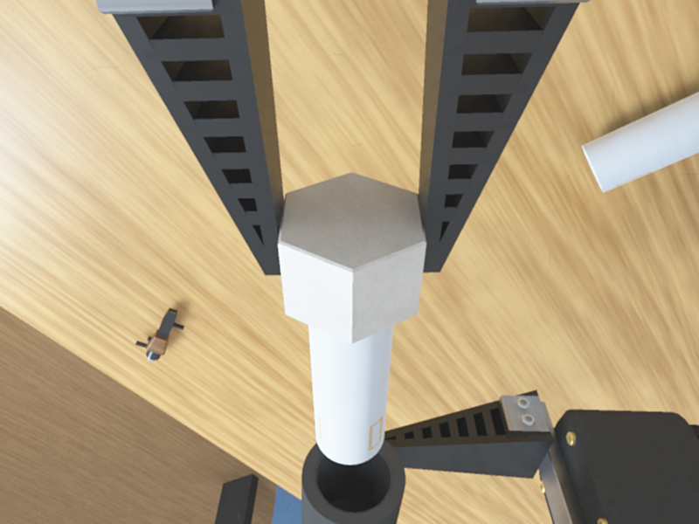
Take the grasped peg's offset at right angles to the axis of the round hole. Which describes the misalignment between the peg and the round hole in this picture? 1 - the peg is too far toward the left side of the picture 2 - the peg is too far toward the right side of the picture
1
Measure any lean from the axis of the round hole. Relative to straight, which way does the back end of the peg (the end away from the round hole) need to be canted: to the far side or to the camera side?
Far side
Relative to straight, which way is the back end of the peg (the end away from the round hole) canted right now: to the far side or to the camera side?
Camera side
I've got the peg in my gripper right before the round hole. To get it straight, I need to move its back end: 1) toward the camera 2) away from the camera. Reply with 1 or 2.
2
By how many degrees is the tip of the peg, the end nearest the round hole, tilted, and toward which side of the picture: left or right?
3° to the right
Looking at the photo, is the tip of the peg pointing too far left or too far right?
It's pointing too far right.
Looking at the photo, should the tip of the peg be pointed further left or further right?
It should be pointed further left.
